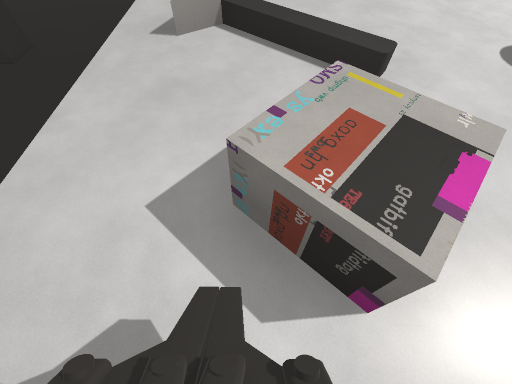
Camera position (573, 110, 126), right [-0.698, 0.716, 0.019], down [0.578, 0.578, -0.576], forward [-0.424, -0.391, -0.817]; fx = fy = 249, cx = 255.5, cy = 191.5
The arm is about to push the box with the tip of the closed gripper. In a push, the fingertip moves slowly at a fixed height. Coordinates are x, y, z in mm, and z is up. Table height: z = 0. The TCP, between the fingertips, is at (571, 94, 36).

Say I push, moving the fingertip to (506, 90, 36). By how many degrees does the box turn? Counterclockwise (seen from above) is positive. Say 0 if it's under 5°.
0

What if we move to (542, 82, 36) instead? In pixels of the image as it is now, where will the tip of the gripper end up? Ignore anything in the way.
(254, 236)
